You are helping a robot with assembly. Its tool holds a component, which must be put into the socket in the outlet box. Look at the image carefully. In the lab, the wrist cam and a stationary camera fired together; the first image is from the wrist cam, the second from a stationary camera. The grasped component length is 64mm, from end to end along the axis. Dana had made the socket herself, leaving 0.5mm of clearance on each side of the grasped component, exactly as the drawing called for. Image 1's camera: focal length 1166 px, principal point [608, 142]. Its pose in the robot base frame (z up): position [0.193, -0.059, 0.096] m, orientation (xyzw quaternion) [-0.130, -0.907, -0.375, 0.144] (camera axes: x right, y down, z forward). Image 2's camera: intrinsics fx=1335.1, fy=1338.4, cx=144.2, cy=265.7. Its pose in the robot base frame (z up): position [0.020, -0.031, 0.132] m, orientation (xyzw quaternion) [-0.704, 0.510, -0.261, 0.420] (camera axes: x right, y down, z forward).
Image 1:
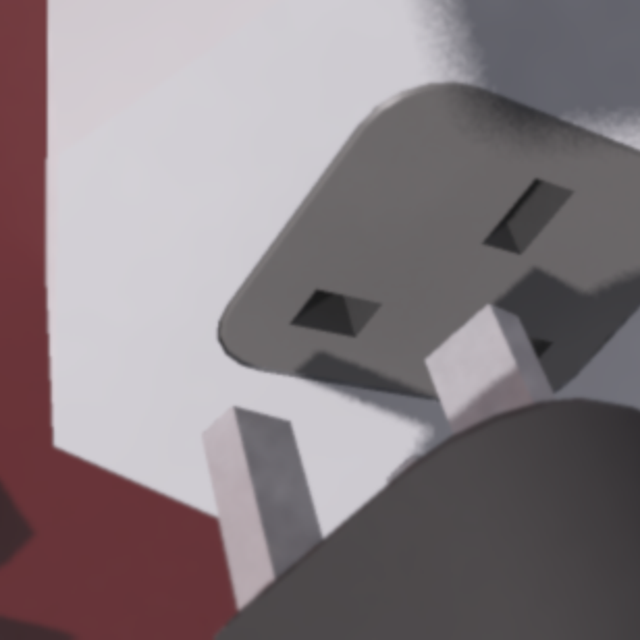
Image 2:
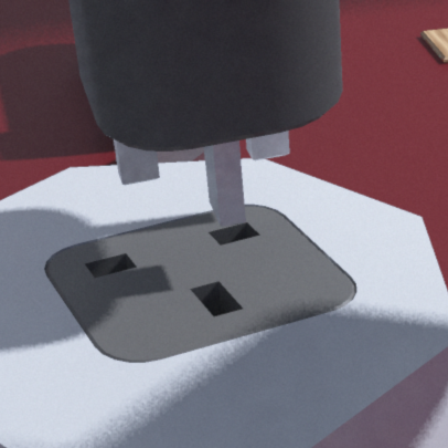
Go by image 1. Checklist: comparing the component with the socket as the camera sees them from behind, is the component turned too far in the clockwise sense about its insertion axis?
Yes
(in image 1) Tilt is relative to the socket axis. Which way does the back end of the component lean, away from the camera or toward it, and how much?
Away from the camera, 2 degrees.
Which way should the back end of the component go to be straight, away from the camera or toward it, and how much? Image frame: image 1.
Toward the camera, 2 degrees.
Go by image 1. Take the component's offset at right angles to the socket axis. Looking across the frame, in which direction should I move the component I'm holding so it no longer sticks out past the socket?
To the right.
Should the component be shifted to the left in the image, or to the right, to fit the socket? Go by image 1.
It should be shifted to the right.
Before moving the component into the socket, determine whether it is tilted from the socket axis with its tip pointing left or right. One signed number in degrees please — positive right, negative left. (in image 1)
-2
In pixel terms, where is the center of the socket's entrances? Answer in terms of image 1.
[483, 270]
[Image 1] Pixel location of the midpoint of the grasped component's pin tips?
[411, 384]
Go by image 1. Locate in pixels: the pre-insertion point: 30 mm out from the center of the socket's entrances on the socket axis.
[590, 537]
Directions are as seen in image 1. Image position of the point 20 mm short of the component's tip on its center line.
[484, 583]
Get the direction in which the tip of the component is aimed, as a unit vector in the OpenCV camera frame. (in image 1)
[-0.40, -0.66, 0.64]
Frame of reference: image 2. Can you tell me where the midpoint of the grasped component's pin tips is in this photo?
[216, 192]
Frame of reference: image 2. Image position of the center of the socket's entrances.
[196, 276]
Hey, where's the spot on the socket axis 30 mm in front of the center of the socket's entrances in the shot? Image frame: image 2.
[188, 101]
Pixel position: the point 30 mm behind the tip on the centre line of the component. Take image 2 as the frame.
[199, 15]
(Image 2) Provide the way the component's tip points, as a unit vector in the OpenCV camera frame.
[0.11, 0.84, 0.53]
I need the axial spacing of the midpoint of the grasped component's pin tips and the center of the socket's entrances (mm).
9.9 mm
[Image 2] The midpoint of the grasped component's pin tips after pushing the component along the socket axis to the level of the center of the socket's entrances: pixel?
[218, 246]
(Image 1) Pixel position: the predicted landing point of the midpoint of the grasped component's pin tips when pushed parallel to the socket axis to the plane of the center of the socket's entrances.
[385, 303]
